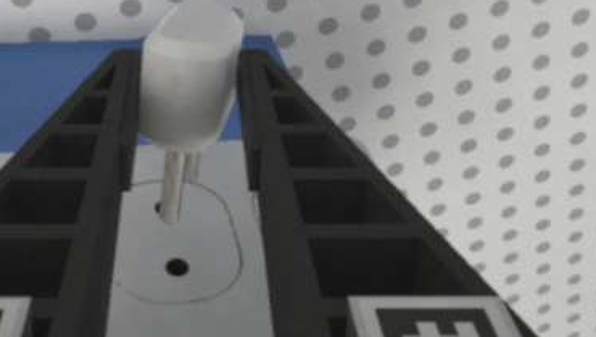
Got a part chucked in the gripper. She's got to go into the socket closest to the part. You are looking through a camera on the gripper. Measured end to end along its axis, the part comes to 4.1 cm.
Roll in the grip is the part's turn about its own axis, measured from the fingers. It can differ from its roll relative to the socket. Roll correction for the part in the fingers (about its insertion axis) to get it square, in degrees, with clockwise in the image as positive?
-11.7°
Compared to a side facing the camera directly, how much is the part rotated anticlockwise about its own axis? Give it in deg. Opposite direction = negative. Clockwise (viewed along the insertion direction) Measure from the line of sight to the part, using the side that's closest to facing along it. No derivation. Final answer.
-9.4
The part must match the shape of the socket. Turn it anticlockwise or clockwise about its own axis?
Anticlockwise
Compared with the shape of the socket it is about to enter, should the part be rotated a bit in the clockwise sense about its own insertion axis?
No
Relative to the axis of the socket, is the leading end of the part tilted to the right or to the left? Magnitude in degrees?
Left, 1.3°
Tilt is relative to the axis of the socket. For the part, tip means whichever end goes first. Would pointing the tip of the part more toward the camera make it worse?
Yes
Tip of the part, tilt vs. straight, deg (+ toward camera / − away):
13.7°
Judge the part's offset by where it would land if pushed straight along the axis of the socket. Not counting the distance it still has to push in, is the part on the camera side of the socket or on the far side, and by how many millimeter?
On the camera side, 4 mm.
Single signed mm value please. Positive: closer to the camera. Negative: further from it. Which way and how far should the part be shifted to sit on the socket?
-4
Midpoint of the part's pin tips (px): (178, 198)
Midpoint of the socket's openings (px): (171, 236)
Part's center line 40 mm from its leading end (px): (197, 27)
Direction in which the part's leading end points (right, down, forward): [-0.10, 0.95, 0.30]
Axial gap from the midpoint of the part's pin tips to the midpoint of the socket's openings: 16 mm
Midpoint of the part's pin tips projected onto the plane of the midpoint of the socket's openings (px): (174, 249)
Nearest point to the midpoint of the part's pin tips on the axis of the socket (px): (175, 184)
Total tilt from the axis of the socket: 13.8°
